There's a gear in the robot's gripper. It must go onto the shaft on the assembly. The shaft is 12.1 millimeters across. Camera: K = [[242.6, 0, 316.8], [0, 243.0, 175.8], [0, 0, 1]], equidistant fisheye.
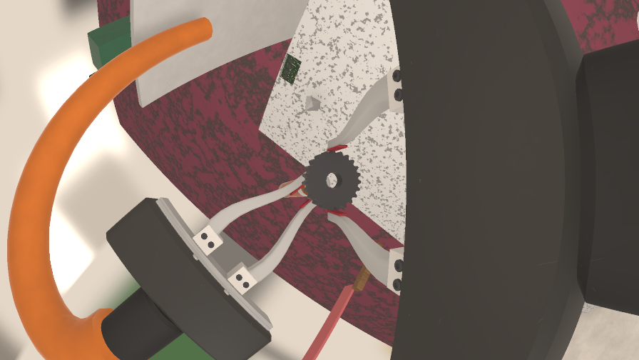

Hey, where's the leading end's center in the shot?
(329, 180)
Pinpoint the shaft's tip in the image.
(324, 183)
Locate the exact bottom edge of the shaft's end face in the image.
(325, 189)
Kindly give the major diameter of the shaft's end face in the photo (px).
12
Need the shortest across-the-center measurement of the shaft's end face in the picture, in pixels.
11
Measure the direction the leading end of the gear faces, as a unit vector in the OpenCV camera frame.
[-0.29, 0.02, 0.96]
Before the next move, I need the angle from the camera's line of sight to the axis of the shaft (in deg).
22.5
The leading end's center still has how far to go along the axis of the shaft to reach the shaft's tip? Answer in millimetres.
4.9 mm
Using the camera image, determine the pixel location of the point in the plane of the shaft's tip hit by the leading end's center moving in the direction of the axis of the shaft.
(327, 181)
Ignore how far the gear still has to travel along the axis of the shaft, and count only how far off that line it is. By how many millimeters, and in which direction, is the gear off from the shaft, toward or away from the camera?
2.8 mm away from the camera
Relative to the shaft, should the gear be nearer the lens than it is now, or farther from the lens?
Nearer
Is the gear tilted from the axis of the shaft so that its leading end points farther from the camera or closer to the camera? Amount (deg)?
4.3° farther
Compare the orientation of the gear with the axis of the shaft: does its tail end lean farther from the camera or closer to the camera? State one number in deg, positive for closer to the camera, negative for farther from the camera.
4.3
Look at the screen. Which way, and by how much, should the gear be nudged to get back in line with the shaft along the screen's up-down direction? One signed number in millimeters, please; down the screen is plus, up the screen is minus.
+1.4 mm
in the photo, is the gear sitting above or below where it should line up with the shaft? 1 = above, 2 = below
1
